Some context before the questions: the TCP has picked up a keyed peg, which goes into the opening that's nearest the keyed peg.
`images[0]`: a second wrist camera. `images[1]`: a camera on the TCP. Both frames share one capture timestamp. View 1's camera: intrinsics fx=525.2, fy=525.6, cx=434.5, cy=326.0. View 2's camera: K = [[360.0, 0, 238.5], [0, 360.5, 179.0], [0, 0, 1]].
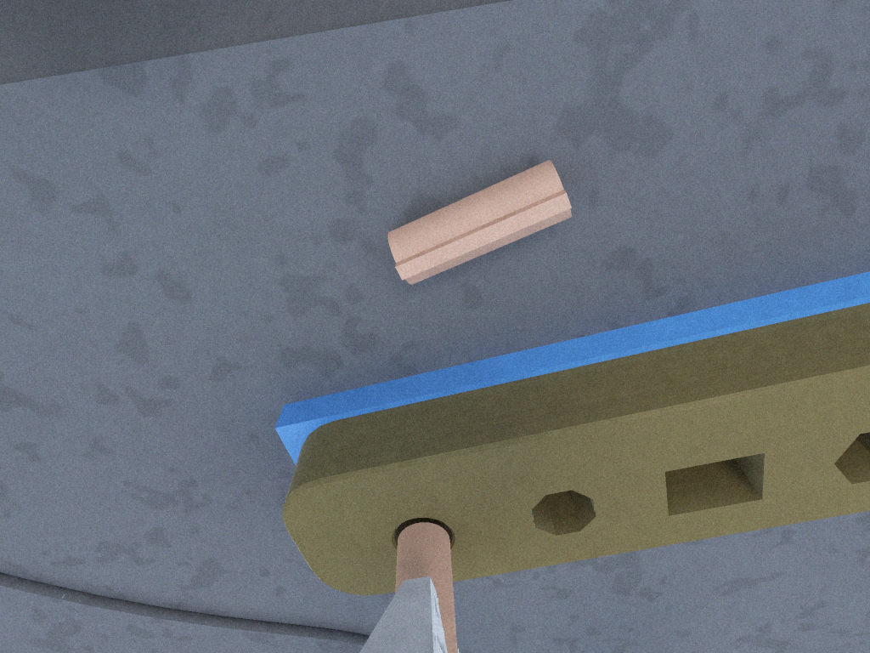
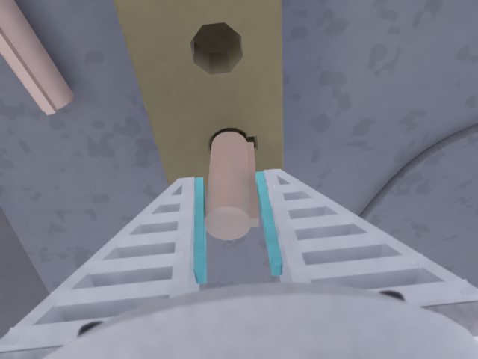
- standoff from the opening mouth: 0.6 mm
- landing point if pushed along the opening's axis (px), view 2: (229, 145)
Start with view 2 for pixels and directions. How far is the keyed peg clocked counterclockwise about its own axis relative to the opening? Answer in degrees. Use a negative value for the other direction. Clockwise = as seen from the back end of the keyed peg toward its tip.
-2
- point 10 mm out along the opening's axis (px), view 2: (232, 167)
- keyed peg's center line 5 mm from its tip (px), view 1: (424, 562)
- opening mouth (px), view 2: (229, 146)
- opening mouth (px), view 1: (423, 539)
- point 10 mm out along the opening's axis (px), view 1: (422, 584)
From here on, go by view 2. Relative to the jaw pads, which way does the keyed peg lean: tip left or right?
right
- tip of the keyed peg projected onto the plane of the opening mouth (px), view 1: (423, 539)
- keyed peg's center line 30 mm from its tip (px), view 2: (227, 219)
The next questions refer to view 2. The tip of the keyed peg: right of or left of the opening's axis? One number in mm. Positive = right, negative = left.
0.0
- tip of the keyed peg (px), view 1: (423, 541)
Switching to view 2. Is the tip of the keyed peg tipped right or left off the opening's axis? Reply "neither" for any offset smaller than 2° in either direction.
right
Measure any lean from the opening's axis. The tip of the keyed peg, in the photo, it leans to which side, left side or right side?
right
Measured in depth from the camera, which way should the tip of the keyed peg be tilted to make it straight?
Toward the camera
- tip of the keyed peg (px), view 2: (229, 147)
